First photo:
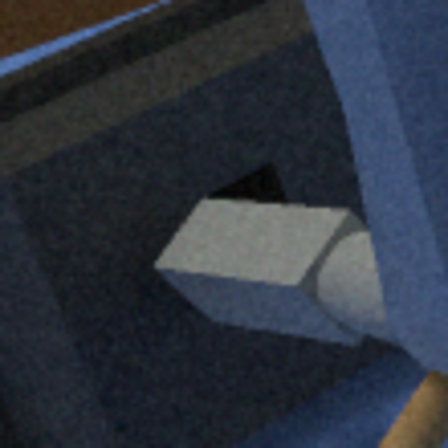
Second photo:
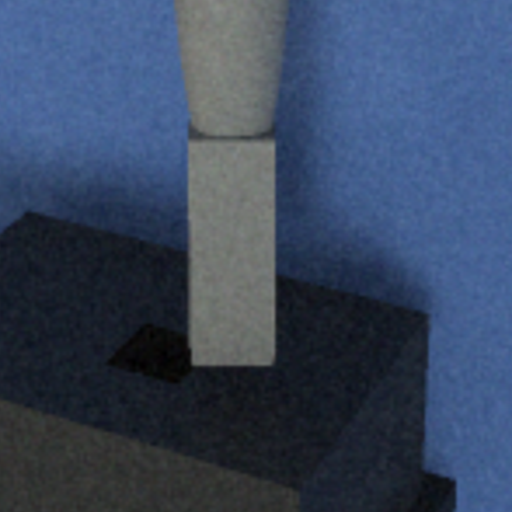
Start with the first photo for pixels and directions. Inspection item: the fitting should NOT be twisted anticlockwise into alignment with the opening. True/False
True

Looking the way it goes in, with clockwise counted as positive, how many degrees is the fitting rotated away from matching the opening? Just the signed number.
-26.2

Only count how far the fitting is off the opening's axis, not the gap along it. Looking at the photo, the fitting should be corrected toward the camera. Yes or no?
No

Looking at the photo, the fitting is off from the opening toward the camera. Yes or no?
Yes

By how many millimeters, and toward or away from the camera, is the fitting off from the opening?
5.6 mm toward the camera.

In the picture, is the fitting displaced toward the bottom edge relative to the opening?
Yes

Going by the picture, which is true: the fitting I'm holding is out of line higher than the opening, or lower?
lower
